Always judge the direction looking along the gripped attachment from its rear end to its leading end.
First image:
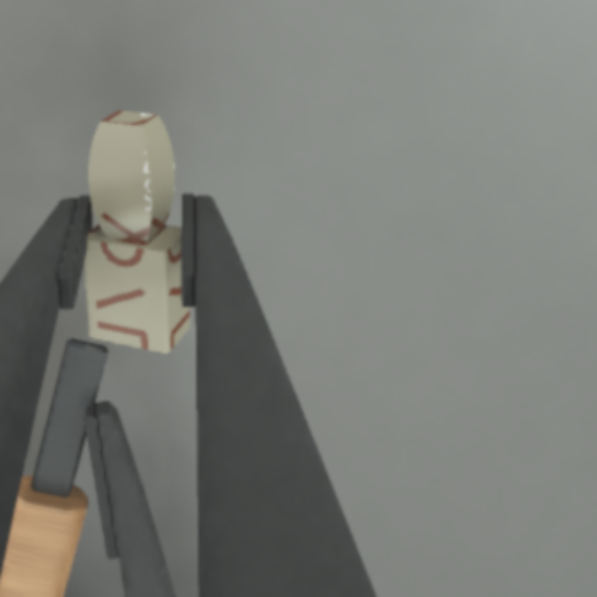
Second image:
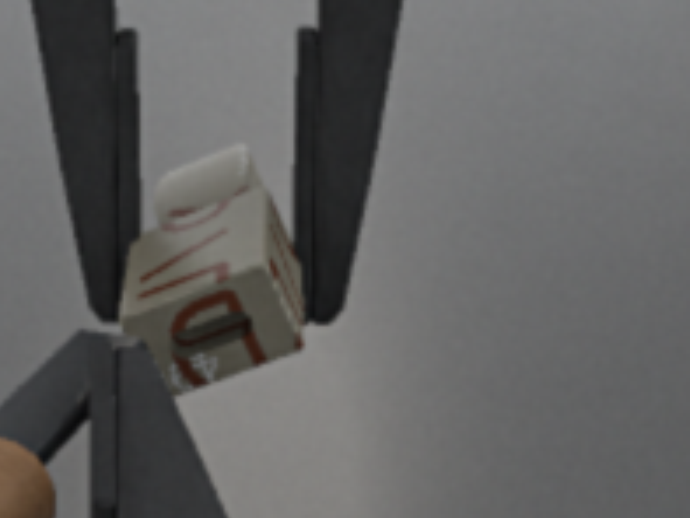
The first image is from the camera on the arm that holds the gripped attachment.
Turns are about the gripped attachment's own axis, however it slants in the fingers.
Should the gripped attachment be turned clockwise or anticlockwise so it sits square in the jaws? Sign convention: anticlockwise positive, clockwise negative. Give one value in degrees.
23
